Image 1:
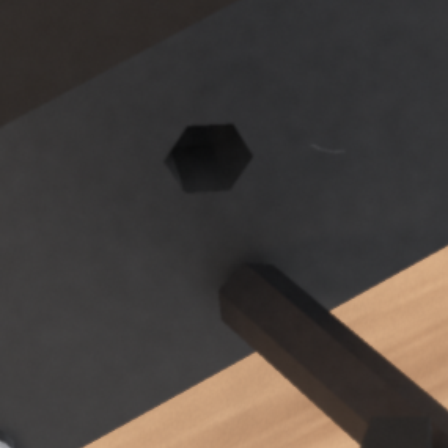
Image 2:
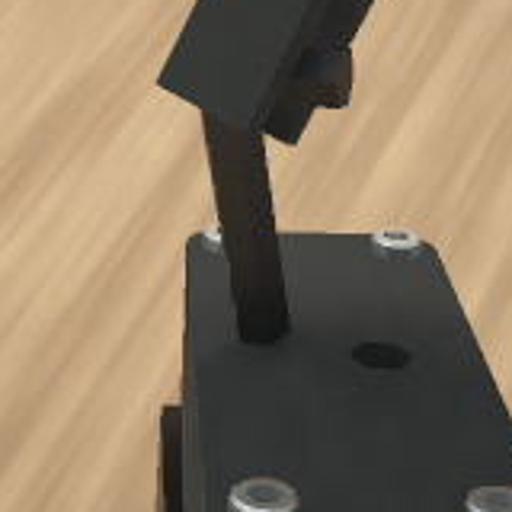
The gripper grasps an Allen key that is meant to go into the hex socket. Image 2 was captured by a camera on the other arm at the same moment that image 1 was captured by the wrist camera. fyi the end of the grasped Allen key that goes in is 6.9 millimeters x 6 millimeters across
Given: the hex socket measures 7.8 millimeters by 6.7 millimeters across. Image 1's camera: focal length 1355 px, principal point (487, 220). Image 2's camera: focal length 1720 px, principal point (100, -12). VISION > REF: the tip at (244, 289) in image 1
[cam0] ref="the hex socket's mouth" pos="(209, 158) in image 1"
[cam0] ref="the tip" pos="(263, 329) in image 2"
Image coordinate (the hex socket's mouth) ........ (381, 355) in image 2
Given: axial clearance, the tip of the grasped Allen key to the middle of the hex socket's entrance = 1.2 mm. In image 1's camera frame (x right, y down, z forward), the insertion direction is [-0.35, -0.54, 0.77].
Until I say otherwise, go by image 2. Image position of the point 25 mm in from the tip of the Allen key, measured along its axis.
(237, 162)
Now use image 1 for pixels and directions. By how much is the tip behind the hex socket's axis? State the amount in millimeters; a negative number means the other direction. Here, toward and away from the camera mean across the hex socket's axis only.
13.9
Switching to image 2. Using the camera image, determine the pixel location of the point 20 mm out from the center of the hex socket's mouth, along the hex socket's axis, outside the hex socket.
(392, 191)
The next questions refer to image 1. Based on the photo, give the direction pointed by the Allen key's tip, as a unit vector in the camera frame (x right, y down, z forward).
[-0.67, -0.46, 0.58]
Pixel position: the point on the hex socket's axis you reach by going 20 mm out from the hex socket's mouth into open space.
(259, 292)
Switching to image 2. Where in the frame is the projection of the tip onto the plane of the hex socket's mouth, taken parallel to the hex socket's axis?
(262, 338)
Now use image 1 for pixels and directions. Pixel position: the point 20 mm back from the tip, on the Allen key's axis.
(380, 407)
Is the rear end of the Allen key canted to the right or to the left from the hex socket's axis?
Right
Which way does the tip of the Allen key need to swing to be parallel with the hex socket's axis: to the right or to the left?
Right
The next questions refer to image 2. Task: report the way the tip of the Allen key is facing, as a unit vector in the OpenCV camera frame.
[0.16, 0.83, 0.53]
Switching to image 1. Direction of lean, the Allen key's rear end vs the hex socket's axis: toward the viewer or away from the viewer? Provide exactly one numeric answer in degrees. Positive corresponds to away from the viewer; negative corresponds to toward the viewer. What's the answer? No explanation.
6.8
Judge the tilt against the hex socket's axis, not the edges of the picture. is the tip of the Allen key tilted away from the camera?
no
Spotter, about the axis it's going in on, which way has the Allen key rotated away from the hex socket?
Clockwise
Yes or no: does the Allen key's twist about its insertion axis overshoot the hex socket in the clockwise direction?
Yes
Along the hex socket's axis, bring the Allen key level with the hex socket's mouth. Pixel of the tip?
(241, 282)
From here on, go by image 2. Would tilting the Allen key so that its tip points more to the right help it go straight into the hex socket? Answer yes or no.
no
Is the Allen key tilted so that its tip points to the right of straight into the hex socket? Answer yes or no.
yes
